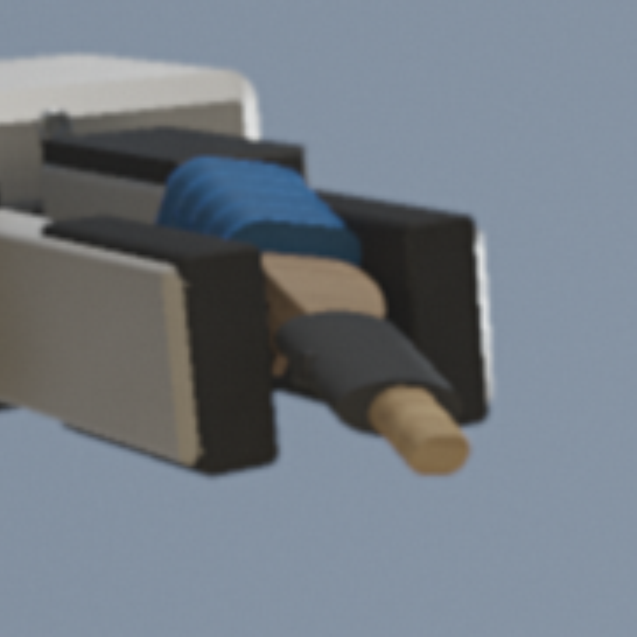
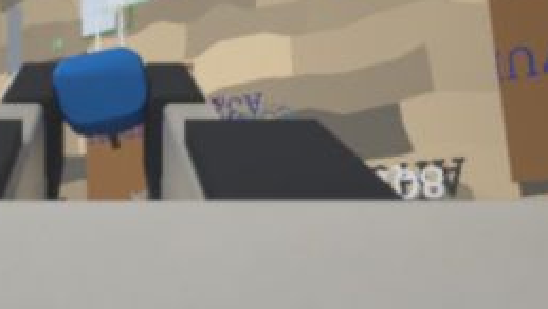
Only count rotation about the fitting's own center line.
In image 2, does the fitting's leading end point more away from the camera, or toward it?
Away
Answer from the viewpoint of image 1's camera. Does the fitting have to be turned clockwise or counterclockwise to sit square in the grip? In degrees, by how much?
Counterclockwise, 12°
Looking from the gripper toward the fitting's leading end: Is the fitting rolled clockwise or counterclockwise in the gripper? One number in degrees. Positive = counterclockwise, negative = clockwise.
12
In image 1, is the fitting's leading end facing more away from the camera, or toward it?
Toward
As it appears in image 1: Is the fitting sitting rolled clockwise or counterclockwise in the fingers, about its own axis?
Clockwise
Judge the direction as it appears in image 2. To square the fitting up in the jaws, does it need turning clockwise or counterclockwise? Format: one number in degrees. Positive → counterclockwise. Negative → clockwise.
-12
